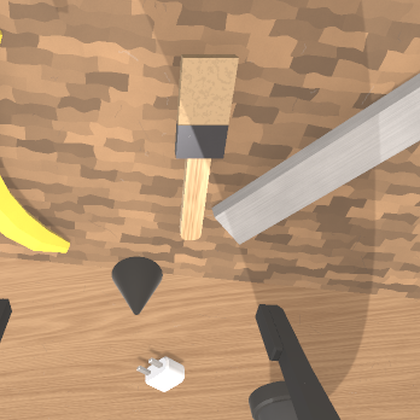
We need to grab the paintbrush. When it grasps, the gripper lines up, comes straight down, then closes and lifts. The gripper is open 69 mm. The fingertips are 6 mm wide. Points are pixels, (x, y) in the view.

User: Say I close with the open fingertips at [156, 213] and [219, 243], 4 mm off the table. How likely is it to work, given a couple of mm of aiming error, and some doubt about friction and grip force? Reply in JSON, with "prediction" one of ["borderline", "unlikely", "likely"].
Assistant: {"prediction": "borderline"}
